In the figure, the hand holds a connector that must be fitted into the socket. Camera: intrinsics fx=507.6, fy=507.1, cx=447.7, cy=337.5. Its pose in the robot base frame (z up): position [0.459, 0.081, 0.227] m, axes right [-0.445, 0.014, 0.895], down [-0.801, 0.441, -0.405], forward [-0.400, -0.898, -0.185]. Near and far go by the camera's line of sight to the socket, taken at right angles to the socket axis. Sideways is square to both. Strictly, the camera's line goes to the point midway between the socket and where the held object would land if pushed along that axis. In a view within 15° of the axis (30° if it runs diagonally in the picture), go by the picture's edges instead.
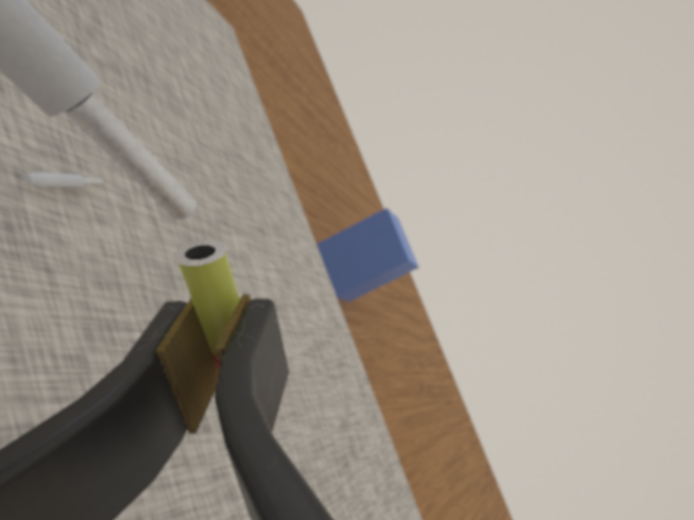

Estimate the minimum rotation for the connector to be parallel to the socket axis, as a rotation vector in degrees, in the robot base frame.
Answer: [10, -22, -7]
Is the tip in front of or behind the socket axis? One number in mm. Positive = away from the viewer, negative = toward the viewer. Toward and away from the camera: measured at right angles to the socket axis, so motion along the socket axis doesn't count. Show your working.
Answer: Tip at [188, 212], socket at [200, 252]
Gap along the axis ≈ 7.3 mm
Pushed straight in, it lands at [203, 256]
Its miss has a component of 4.6 px toward the viewer
Scale that way ≈ 3.24 px/mm
Offset = 4.6 / 3.24 = 1.4 mm
Answer: -1.4
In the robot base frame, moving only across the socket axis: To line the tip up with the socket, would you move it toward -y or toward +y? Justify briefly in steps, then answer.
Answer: Move to the right ≈ -0.2 mm, along [-0.30, -0.46, 0.84]
Move away from the viewer ≈ 1.4 mm, along [0.42, -0.85, -0.32]
y: -0.2 × -0.46 + 1.4 × -0.85 = -1.1 mm
Answer: -y
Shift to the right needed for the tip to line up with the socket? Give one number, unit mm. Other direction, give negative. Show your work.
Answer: Tip at [188, 212], socket at [200, 252]
Gap along the axis ≈ 7.3 mm
Pushed straight in, it lands at [203, 256]
Its miss has a component of 1.2 px to the right
Scale that way ≈ 7.06 px/mm
Offset = 1.2 / 7.06 = 0.2 mm
Answer: -0.2
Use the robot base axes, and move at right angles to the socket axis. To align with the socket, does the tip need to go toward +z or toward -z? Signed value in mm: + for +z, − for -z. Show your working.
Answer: Move to the right ≈ -0.2 mm, along [-0.30, -0.46, 0.84]
Move away from the viewer ≈ 1.4 mm, along [0.42, -0.85, -0.32]
z: -0.2 × 0.84 + 1.4 × -0.32 = -0.6 mm
Answer: -0.6
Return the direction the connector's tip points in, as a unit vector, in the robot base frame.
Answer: [-0.91, -0.41, -0.04]
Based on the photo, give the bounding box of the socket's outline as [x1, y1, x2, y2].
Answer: [184, 245, 215, 260]
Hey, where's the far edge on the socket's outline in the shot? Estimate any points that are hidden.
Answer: [198, 245]
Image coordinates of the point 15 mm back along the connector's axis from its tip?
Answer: [96, 120]
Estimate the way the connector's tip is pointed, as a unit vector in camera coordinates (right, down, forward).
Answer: [0.36, 0.57, 0.74]
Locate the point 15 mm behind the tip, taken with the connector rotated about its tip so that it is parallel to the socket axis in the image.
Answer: [150, 102]
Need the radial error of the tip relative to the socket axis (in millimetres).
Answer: 1.4
